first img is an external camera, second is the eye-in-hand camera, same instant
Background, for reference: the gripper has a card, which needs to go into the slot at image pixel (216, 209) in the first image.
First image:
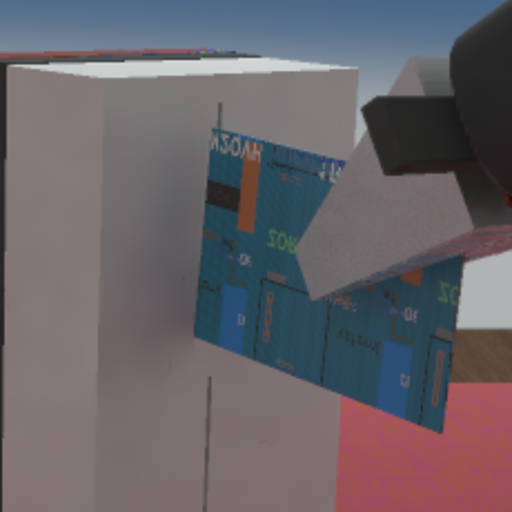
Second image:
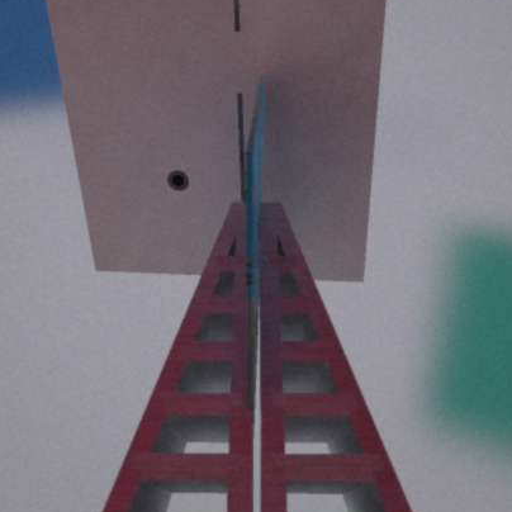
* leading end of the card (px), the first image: (203, 233)
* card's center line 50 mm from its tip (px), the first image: (341, 277)
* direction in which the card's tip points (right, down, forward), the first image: [-0.68, -0.23, 0.70]
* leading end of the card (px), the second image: (261, 167)
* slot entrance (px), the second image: (242, 181)
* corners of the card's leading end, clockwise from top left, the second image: (260, 80), (263, 80), (262, 244), (259, 244)
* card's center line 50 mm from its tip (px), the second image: (256, 234)
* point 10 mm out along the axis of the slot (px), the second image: (238, 194)
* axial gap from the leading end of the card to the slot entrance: 1.6 mm
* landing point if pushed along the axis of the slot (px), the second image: (261, 166)
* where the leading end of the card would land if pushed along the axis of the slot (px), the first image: (198, 232)

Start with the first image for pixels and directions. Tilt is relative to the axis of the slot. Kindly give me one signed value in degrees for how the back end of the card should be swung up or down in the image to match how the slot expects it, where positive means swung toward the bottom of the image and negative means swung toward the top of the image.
-4°

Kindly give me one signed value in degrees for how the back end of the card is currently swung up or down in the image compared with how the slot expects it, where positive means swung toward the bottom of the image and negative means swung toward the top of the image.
+4°

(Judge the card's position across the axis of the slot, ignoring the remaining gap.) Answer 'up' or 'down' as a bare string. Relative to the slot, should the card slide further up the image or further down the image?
up

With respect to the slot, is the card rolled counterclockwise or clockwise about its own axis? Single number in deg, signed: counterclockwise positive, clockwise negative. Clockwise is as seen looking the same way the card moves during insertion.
-1

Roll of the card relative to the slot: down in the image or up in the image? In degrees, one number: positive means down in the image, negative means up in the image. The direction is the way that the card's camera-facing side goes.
-1

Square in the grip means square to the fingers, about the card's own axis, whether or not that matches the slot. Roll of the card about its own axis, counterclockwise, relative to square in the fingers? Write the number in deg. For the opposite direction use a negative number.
0

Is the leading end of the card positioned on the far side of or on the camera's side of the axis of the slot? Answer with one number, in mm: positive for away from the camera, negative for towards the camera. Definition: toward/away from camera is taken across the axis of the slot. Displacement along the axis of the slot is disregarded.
-4.6

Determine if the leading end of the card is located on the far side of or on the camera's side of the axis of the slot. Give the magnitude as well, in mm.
camera's side, 4.6 mm

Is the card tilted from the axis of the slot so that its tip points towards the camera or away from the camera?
away

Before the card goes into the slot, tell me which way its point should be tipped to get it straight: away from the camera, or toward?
Toward

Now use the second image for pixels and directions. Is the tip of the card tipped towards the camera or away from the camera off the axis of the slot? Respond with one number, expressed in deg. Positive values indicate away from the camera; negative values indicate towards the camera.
4
